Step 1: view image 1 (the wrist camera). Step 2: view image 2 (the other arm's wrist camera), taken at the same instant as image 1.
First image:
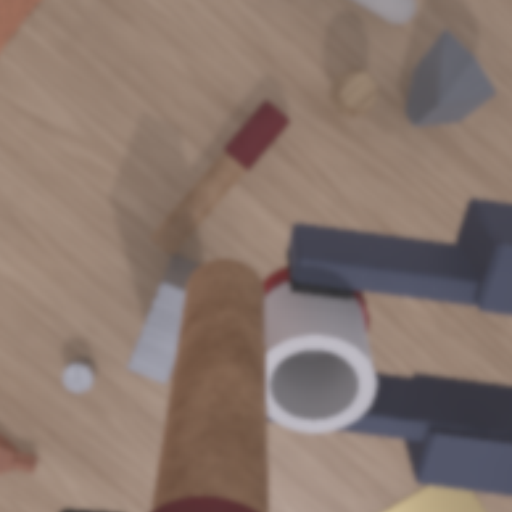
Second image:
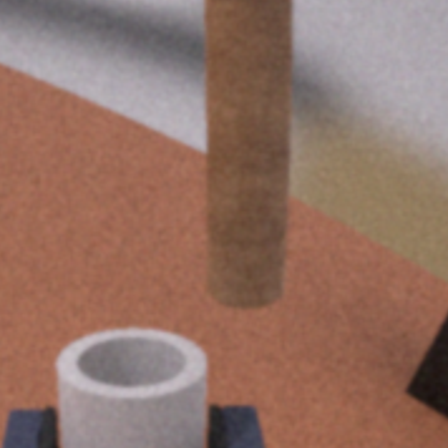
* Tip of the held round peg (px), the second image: x=245, y=296
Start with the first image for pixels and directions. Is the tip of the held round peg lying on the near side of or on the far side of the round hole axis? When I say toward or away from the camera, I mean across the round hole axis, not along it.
Near side
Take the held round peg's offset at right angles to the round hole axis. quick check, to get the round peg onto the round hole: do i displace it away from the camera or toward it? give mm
away from the camera, 27 mm
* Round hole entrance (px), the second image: x=131, y=360
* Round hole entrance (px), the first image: x=314, y=385
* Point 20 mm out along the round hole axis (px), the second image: x=130, y=255
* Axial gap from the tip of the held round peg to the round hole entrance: 3 mm
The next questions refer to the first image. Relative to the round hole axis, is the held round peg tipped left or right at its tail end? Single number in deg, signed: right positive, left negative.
1
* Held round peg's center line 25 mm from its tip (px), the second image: x=247, y=178
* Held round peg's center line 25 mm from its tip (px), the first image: x=220, y=365
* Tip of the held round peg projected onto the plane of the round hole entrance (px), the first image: x=226, y=281
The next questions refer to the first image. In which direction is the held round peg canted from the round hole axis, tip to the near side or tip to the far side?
Near side
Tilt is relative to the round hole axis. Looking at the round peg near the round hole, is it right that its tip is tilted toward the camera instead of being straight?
Yes
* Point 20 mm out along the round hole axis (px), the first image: x=319, y=450
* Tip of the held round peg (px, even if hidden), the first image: x=225, y=288
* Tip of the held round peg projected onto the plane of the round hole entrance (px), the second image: x=244, y=308
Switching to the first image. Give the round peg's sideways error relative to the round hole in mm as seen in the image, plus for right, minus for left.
-19 mm
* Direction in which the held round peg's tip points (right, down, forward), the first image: [0.06, -0.48, 0.88]
